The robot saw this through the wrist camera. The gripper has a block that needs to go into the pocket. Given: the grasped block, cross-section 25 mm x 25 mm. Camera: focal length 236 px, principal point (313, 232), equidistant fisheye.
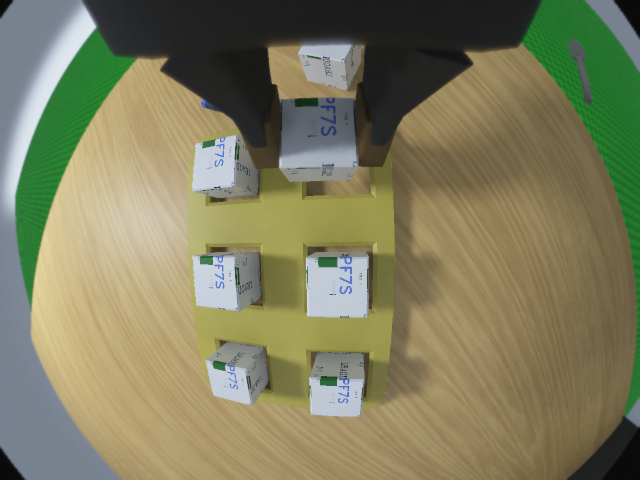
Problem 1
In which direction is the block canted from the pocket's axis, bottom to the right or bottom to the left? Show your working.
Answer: Bottom at (318, 153)
20 mm back along its center line: (318, 137)
If it were straight, that would be at (310, 135)
The difference has a component of 6.8 px to the right
At about 2.86 px/mm, that's 6.8 / 2.86 = 2.4 mm
Its tail end leans asin(2.4 / 20) = 7° that way, so its bottom points to the left
So: left
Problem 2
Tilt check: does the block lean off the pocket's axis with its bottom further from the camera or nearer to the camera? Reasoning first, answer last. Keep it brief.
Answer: Bottom at (318, 153)
20 mm back along its center line: (318, 137)
If it were straight, that would be at (310, 135)
The difference has a component of 4.3 px nearer to the camera
At about 2.54 px/mm, that's 4.3 / 2.54 = 1.7 mm
Its tail end leans asin(1.7 / 20) = 5° that way, so its bottom points further from the camera
So: further
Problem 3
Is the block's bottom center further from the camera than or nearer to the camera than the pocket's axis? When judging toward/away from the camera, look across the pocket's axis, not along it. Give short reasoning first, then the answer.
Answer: Bottom at (318, 153), pocket at (337, 162)
Gap along the axis ≈ 14.4 mm
Pushed straight in, it lands at (323, 162)
Its miss has a component of 4.5 px further from the camera
Scale that way ≈ 1.94 px/mm
Offset = 4.5 / 1.94 = 2.3 mm
So: further
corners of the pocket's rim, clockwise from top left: (305, 135), (367, 132), (371, 193), (306, 195)
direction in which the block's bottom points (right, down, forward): [0.03, -0.05, 1.00]
